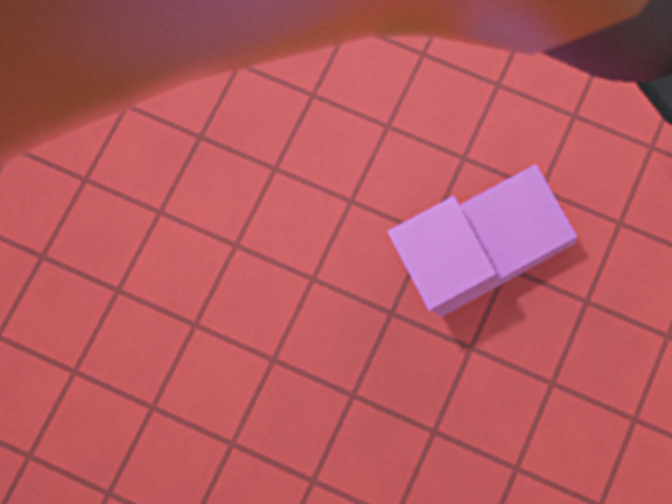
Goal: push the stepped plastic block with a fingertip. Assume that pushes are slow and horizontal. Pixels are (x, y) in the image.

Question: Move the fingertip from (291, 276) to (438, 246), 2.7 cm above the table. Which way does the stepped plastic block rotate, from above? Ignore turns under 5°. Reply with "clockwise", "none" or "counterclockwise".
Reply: none
